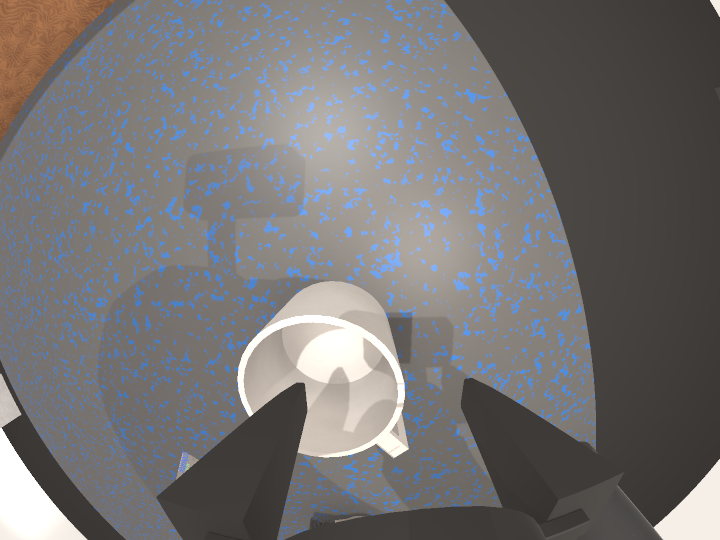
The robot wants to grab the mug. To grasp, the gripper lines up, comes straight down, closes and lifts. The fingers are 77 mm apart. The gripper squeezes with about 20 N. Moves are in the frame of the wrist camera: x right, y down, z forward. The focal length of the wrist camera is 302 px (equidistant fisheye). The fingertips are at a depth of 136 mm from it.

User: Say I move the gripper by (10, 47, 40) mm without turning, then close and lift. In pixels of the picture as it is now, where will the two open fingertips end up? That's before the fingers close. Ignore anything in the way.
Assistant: (335, 435) and (451, 430)

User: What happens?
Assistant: A finger hits the mug on the way in.

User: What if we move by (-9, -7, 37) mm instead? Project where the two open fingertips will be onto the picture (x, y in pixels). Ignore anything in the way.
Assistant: (300, 360) and (428, 359)

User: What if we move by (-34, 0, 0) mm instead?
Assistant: (241, 391) and (394, 396)
